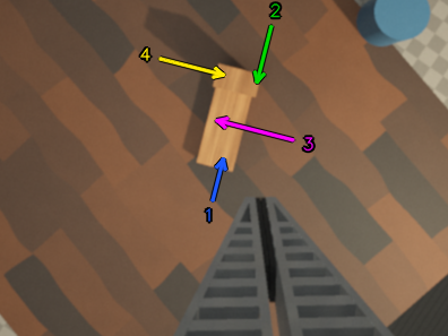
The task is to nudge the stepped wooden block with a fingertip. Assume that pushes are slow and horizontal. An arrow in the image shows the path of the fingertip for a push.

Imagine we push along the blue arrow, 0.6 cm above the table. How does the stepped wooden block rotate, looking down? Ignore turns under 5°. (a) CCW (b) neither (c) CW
b
